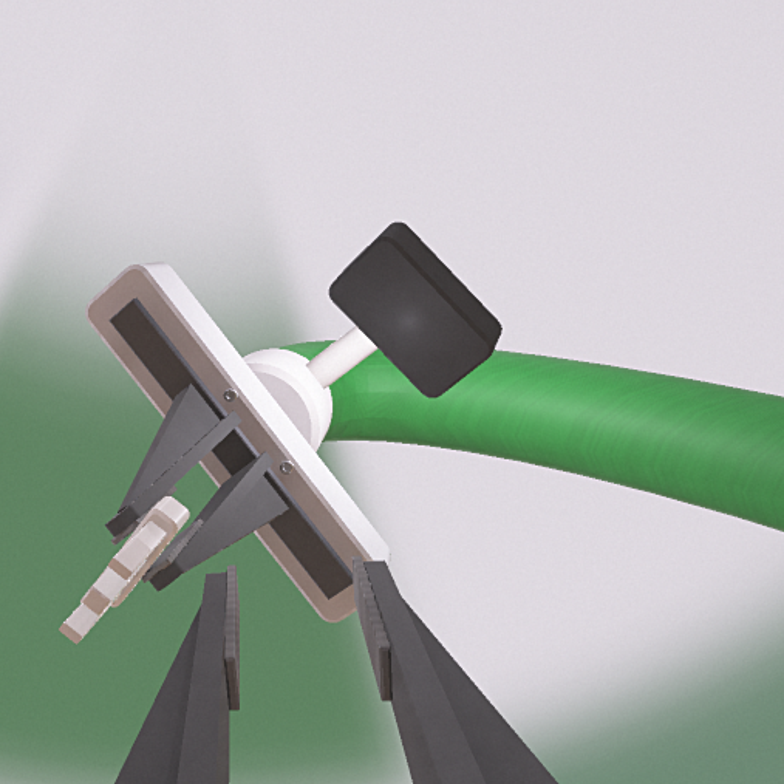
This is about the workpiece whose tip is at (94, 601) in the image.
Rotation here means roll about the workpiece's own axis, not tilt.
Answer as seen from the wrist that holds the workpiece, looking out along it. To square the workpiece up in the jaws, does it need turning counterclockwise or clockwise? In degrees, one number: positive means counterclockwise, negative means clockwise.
14

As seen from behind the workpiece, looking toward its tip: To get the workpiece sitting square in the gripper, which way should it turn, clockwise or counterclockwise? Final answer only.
Counterclockwise

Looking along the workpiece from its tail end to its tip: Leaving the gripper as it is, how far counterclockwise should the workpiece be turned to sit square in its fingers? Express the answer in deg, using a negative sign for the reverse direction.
14

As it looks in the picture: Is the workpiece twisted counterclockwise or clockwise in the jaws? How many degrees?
14° counterclockwise
